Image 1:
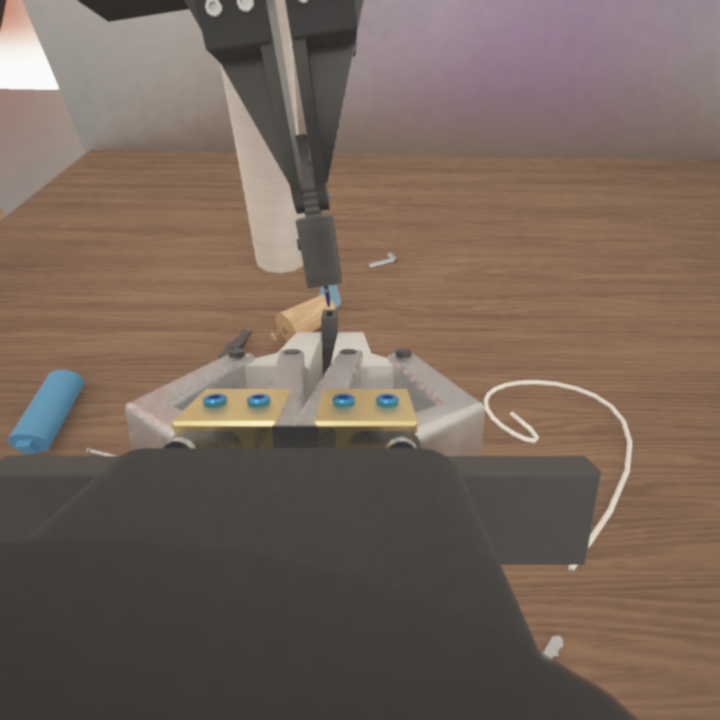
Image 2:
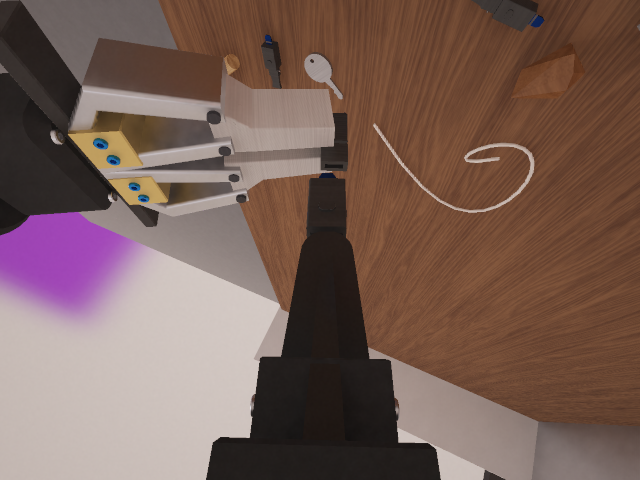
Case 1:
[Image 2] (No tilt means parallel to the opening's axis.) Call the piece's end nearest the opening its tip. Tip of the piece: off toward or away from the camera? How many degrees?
Away, 7.5°
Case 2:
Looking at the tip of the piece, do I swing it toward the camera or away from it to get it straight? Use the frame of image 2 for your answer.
Toward
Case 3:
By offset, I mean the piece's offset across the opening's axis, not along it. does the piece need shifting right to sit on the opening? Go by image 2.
yes
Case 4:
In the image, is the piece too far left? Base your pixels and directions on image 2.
Yes
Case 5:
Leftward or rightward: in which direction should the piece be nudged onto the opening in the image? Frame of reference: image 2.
Rightward
